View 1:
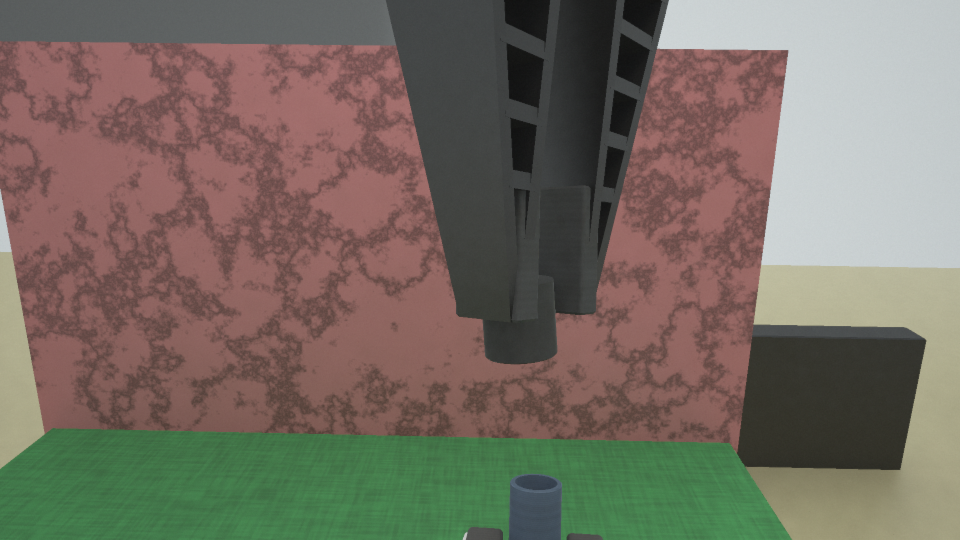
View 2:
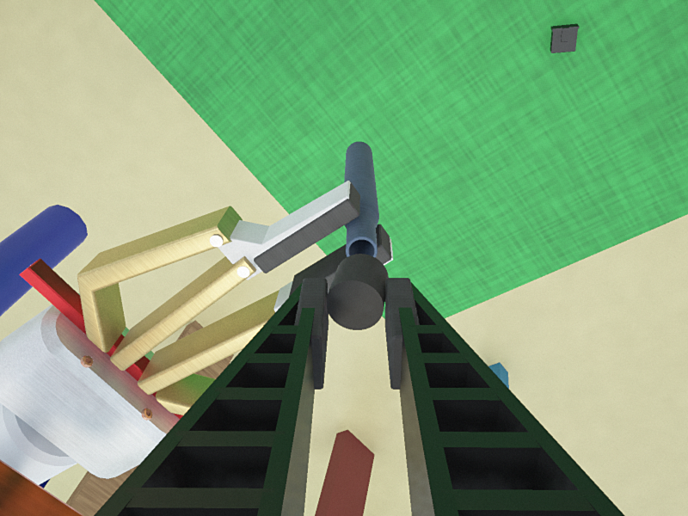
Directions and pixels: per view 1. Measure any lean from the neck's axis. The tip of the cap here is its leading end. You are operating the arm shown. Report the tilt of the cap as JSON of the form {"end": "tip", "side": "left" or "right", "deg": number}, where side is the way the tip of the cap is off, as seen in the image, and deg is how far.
{"end": "tip", "side": "right", "deg": 5}

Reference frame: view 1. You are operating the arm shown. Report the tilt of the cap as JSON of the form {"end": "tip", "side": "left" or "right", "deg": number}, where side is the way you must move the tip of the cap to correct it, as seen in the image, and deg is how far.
{"end": "tip", "side": "left", "deg": 5}

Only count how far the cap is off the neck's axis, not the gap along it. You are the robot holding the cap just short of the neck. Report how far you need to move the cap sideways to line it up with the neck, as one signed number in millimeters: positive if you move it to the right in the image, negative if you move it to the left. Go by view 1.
+3.7 mm

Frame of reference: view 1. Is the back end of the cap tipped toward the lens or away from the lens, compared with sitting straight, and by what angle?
Toward the lens, 7°

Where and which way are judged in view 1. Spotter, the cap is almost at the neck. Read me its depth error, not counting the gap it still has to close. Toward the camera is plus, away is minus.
-2.4 mm
